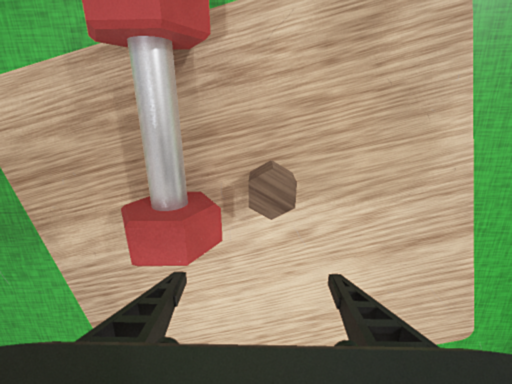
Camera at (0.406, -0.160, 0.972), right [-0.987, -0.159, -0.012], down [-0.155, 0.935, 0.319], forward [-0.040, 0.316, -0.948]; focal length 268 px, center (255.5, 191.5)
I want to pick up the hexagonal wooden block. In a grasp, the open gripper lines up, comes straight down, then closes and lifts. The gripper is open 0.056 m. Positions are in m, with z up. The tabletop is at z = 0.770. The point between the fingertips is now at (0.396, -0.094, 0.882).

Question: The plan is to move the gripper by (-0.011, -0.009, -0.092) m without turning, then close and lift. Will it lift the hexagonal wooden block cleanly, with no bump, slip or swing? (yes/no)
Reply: yes

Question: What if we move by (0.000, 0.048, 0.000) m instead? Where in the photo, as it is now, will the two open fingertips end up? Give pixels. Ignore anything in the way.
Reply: (178, 364) and (302, 366)

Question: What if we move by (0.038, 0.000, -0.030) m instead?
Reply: (126, 228) and (238, 230)

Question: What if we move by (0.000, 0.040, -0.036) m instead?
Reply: (197, 297) and (295, 298)

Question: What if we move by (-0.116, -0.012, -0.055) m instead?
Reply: (406, 230) and (500, 231)
